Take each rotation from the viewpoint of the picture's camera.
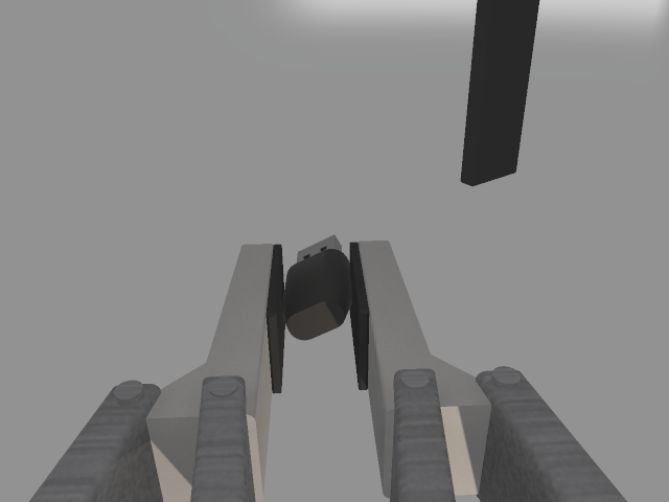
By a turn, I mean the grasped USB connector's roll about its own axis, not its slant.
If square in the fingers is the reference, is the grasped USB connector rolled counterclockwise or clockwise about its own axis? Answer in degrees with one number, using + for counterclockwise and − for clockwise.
+27.6
